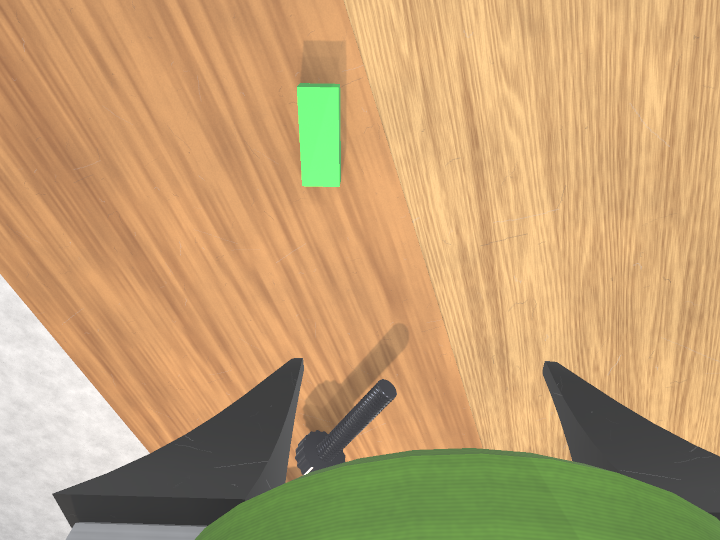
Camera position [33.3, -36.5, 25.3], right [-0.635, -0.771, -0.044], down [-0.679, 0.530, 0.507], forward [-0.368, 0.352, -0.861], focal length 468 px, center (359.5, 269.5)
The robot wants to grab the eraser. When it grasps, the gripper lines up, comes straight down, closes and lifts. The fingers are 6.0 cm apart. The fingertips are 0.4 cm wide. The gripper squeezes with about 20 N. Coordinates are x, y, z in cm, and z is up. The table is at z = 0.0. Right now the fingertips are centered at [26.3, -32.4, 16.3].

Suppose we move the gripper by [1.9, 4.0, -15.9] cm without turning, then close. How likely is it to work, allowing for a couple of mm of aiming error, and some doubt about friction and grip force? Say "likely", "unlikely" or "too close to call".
too close to call

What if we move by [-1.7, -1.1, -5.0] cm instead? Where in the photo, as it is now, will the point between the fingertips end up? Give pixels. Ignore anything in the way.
[465, 282]

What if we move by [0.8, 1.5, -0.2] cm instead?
[357, 368]

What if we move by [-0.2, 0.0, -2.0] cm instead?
[421, 322]

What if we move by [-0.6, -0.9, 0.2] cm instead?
[465, 368]
